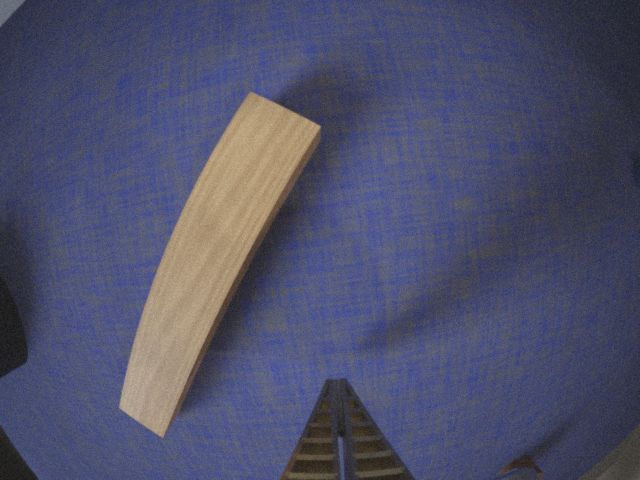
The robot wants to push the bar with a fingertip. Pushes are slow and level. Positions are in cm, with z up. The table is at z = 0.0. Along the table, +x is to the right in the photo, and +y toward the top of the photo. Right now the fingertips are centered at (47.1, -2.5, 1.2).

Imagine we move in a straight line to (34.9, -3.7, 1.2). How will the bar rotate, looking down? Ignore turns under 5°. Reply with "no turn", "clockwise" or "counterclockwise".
clockwise

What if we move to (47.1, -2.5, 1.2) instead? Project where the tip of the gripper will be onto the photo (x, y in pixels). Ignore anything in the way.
(336, 382)

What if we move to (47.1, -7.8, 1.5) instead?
(333, 451)

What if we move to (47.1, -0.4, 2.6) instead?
(339, 360)

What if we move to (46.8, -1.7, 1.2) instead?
(329, 369)
